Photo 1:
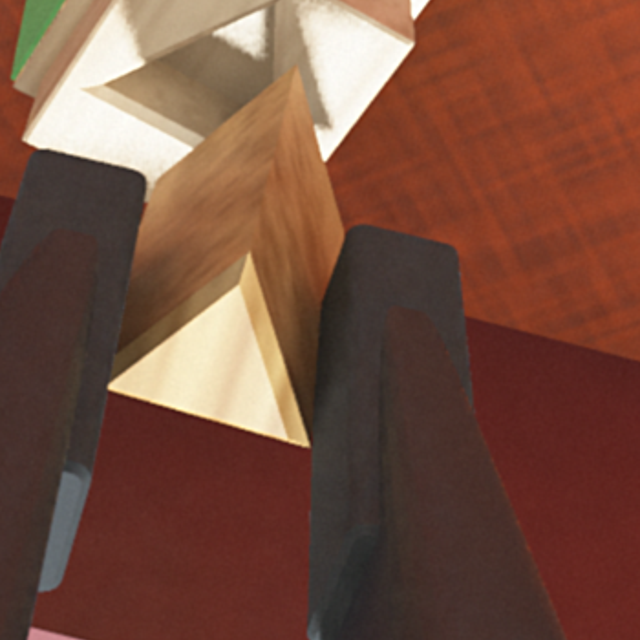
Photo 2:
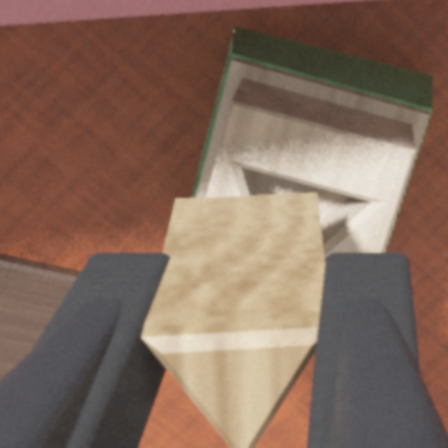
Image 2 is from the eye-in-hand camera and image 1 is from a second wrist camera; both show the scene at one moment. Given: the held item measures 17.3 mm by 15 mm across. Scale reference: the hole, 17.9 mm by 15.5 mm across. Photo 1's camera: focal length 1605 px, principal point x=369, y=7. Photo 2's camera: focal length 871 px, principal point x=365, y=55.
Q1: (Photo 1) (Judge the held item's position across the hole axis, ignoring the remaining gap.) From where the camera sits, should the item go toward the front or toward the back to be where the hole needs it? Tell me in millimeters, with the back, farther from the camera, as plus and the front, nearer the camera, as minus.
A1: -2.5 mm
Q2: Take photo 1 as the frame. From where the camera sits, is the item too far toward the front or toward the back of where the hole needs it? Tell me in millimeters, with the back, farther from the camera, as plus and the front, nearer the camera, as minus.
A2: +2.5 mm
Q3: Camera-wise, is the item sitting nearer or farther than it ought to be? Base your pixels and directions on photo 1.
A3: farther
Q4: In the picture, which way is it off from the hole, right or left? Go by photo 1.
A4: right
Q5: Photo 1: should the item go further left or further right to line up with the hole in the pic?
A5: further left
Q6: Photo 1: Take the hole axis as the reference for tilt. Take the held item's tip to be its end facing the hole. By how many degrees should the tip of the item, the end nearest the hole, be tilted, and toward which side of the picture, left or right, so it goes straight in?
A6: 5° to the left
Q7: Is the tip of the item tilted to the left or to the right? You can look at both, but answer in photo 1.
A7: The tip is tilted to the right.
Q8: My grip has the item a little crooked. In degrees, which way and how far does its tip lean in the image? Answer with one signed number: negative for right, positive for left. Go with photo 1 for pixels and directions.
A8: -5°
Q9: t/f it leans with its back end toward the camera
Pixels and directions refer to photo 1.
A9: true
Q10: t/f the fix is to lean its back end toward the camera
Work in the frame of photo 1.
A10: false
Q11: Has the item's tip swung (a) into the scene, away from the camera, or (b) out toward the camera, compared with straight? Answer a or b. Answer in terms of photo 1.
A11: a
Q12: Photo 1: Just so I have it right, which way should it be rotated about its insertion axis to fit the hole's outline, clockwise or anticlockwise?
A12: Clockwise
